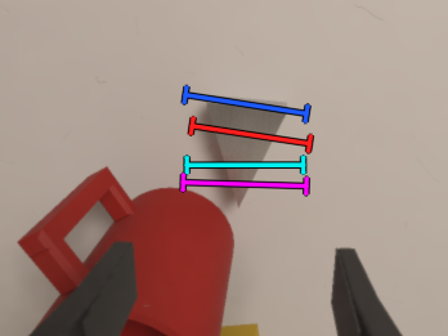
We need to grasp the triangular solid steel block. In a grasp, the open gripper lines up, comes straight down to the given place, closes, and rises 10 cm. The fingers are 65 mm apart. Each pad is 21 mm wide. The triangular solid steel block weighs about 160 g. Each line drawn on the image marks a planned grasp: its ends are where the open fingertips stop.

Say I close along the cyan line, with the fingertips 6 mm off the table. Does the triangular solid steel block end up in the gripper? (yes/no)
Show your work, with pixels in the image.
Open fingertips: [186, 164] and [303, 164]
Way in: clear.
The fingers overlap it by 10 mm from their tips.
Width at the pads: 22 mm
Once gripped, the pads press on it about 20° from head-on.
Weight: about 160 g
Center of mass: [245, 136], 16 mm horizontally from the middle of where it's gripped
The pads can hold that.
Answer: yes
